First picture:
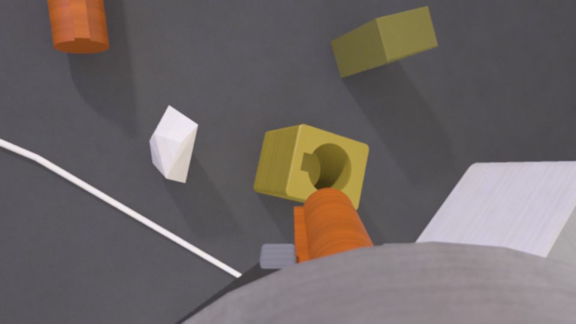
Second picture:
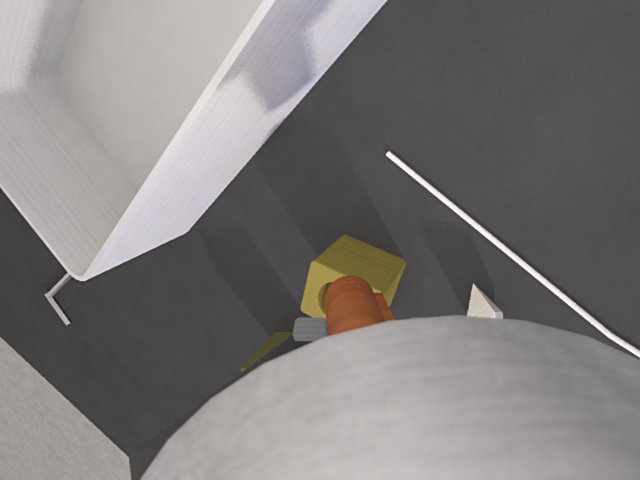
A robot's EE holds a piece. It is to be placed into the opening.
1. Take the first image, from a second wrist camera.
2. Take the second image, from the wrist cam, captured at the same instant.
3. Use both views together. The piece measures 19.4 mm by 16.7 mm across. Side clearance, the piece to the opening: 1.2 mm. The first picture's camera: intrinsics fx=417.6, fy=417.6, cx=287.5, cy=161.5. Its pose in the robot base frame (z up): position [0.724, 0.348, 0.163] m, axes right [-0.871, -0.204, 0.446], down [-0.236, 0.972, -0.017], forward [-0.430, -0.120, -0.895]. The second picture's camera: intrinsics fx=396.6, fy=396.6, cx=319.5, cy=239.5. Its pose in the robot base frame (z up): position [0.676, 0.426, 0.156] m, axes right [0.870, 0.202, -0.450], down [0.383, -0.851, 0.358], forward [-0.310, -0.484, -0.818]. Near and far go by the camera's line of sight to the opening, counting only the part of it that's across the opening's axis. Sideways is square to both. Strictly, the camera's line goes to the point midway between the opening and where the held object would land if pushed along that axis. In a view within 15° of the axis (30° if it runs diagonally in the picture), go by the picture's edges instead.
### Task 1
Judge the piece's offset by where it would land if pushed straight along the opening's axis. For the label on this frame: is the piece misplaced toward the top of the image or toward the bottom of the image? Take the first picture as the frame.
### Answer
Bottom

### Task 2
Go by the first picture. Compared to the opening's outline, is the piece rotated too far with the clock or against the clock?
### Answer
against

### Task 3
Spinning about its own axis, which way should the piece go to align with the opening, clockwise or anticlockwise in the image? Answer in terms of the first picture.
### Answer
It should go clockwise.

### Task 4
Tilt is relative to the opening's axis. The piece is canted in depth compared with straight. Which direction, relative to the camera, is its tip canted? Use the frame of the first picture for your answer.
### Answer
Away from the camera

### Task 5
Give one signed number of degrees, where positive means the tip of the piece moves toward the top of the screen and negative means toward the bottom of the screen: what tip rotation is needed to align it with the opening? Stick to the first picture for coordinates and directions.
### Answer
-15

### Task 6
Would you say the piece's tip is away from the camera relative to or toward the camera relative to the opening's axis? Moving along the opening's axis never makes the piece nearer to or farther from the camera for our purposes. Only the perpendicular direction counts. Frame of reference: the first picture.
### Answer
Toward

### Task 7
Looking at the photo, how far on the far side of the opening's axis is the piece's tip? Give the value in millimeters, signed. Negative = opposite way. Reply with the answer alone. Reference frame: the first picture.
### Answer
-10
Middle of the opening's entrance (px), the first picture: (330, 168)
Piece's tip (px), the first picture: (328, 213)
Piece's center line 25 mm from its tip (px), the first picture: (336, 242)
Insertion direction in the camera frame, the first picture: [-0.45, 0.02, 0.89]
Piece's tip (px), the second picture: (349, 298)
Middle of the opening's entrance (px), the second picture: (338, 303)
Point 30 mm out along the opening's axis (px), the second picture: (302, 346)
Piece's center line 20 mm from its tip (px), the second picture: (354, 322)
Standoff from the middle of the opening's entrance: 16 mm
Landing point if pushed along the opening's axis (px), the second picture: (366, 277)
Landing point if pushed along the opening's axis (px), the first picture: (303, 208)

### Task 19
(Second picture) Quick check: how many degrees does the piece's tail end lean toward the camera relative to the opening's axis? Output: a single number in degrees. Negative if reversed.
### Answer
25

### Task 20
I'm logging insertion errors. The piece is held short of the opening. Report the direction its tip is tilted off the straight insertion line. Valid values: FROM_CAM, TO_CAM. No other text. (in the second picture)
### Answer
FROM_CAM
